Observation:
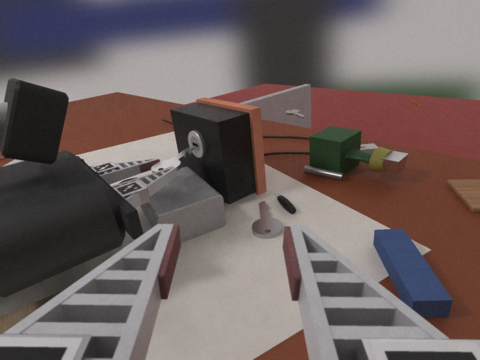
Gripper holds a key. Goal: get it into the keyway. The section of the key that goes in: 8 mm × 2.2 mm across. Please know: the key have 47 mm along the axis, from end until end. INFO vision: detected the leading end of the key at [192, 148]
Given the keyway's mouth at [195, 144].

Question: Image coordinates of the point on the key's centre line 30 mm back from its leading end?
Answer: [171, 163]
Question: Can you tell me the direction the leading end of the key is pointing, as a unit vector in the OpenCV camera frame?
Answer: [0.42, -0.47, 0.78]
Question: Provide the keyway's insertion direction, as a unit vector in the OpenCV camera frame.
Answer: [0.78, -0.34, 0.53]
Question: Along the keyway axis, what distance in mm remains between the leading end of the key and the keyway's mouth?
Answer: 0.7 mm
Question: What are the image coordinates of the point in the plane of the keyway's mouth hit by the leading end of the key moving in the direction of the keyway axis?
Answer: [193, 147]
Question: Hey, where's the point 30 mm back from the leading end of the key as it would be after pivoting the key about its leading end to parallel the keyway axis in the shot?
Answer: [159, 159]
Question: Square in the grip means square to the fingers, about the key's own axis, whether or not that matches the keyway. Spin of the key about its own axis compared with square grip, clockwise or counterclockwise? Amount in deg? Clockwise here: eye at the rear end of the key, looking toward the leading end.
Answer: Unclear from this view: probably between 32° clockwise and 16° counterclockwise. A closer look or another angle would help.
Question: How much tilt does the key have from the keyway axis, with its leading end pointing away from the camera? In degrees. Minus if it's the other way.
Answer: 24
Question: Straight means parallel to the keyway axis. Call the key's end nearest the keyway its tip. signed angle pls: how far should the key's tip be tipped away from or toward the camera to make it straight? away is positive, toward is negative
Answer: -24°
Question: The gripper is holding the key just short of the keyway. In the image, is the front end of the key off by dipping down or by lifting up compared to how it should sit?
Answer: up
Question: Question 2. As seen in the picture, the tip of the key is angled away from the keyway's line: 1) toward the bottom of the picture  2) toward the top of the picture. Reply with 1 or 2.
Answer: 2
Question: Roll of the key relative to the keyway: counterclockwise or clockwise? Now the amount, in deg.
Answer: Hard to tell from this view: somewhere between 16° clockwise and 32° counterclockwise. I'd look again from closer, or from another side.
